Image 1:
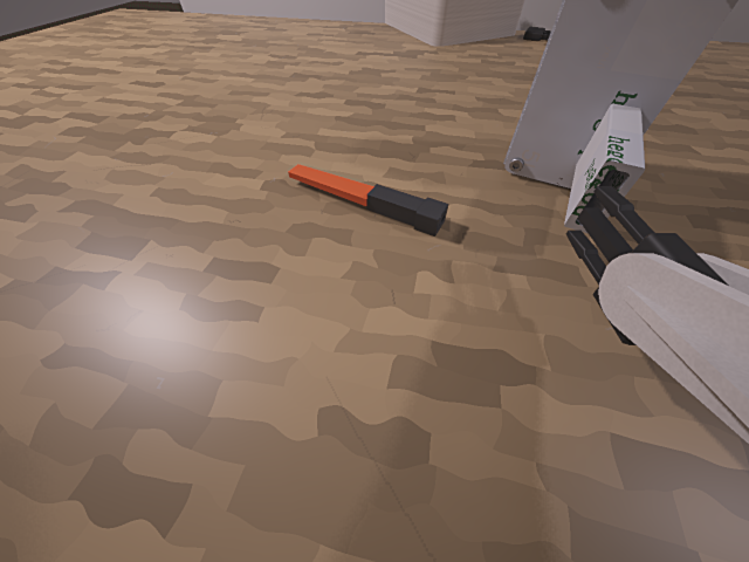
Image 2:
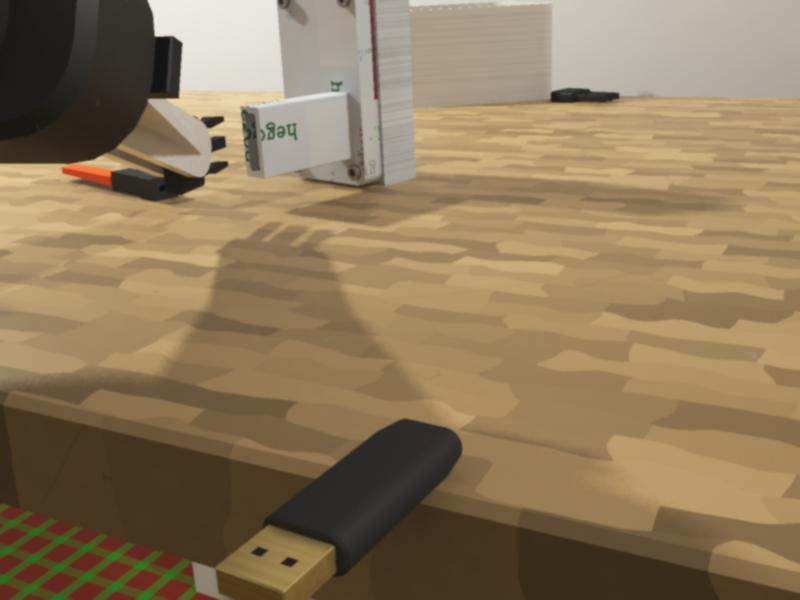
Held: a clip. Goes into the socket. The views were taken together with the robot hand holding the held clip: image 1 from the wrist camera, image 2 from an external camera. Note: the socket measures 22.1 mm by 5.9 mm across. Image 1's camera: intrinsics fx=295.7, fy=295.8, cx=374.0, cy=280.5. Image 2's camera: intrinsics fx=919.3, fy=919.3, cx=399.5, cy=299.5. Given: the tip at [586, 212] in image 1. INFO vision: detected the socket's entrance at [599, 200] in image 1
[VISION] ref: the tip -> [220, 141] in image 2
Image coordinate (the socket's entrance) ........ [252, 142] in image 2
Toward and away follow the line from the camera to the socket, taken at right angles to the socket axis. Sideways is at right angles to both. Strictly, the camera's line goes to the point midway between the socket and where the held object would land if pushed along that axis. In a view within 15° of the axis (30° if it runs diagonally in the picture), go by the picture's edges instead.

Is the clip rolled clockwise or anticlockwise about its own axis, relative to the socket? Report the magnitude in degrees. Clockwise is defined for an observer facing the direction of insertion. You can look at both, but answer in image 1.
0°

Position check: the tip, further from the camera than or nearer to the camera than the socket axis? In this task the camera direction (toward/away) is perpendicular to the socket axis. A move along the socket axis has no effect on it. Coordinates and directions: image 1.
nearer

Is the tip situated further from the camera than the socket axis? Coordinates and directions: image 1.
no

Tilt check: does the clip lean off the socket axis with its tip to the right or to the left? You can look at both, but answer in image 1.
left

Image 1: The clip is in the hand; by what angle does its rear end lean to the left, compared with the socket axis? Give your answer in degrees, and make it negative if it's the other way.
-27

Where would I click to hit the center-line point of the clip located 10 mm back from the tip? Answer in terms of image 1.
[603, 233]

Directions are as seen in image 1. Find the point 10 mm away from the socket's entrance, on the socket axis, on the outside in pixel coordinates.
[598, 217]

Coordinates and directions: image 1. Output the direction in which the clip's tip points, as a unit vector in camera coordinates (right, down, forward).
[-0.02, -0.77, 0.64]

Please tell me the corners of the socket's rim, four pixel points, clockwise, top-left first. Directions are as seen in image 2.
[244, 112], [254, 113], [260, 172], [250, 170]

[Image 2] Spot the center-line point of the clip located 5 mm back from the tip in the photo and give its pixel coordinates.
[215, 143]

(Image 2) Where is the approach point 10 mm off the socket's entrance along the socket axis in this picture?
[231, 146]

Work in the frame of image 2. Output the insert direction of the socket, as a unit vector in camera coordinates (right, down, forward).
[0.67, -0.27, 0.69]

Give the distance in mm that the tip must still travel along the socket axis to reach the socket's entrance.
12 mm

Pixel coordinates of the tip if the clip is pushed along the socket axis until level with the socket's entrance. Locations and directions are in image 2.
[245, 137]

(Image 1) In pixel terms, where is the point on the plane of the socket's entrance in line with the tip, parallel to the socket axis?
[589, 192]

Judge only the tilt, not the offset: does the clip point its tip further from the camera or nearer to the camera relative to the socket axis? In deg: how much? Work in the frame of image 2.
29° further

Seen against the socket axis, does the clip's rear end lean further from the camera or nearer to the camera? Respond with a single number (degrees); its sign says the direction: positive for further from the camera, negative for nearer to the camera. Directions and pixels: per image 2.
-29
